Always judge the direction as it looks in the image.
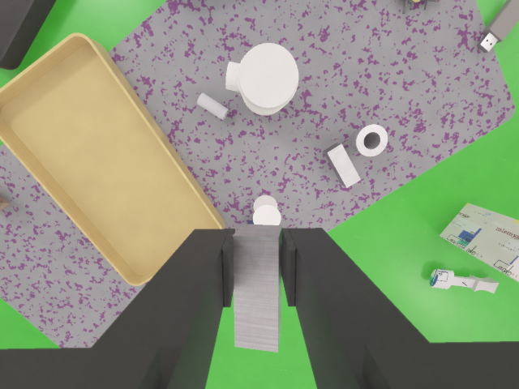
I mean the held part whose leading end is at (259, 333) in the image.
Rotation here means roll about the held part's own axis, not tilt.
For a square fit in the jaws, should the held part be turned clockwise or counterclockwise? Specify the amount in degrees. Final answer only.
11 degrees counterclockwise
